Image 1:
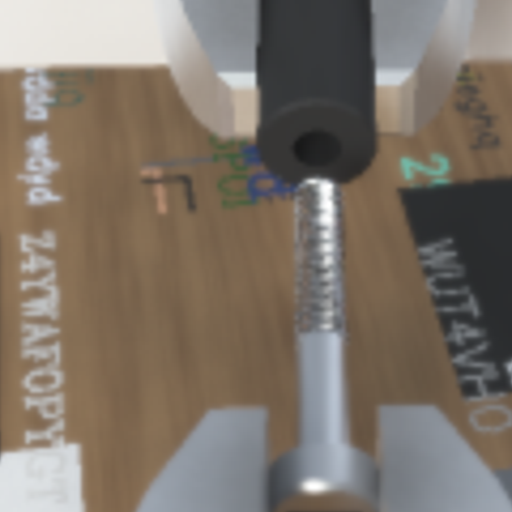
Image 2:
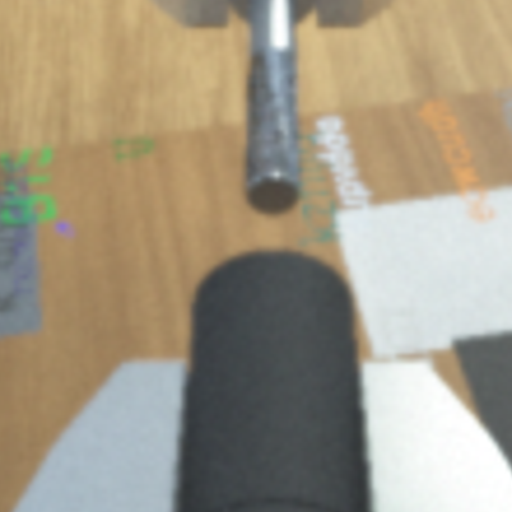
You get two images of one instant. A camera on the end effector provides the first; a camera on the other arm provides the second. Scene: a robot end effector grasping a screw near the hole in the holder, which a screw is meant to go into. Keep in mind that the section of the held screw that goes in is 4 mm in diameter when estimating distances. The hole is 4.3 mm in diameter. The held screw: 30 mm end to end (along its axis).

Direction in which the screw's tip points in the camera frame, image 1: [-0.02, -0.80, 0.60]
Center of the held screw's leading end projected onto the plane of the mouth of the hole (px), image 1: [317, 126]
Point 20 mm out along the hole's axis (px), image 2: [273, 124]
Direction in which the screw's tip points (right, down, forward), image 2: [0.00, 0.70, -0.72]
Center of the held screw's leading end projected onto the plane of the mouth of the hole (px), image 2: [272, 276]
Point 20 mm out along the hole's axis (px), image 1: [320, 325]
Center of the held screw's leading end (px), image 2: [272, 196]
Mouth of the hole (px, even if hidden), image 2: [273, 305]
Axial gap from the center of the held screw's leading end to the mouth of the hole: 8.2 mm
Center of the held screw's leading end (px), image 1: [318, 193]

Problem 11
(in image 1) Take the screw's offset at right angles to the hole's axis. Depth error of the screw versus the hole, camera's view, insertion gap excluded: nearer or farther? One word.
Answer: nearer

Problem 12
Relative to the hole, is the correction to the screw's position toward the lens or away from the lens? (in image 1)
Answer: Away from the lens
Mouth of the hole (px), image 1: [317, 148]
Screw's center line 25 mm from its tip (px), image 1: [323, 449]
